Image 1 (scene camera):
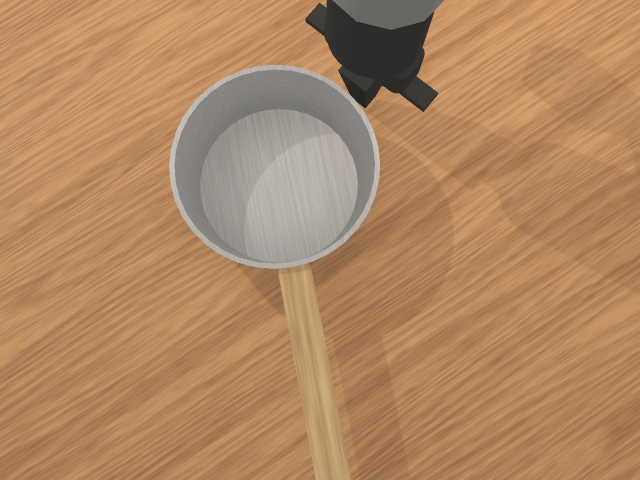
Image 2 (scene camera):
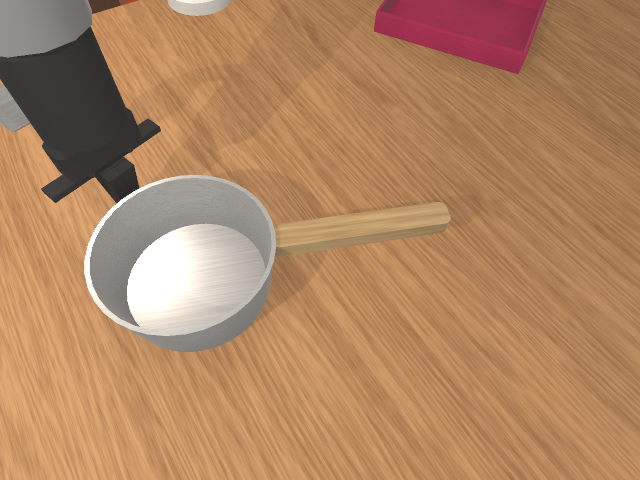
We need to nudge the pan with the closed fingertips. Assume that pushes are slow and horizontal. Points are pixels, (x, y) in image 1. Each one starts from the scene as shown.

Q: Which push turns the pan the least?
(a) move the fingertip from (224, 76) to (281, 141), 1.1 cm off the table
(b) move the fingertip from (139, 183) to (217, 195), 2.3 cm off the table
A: (b)

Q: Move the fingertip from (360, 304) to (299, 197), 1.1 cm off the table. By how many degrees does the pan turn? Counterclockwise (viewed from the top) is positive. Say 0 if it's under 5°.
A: 18

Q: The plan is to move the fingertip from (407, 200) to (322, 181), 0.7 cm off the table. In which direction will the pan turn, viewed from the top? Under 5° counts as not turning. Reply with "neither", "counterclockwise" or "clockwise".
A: counterclockwise

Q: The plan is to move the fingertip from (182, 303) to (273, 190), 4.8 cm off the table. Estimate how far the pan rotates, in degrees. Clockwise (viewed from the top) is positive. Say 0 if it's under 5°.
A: 0

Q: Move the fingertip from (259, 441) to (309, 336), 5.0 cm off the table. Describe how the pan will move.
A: It slides, and turns counterclockwise by about 10° (seen from above).
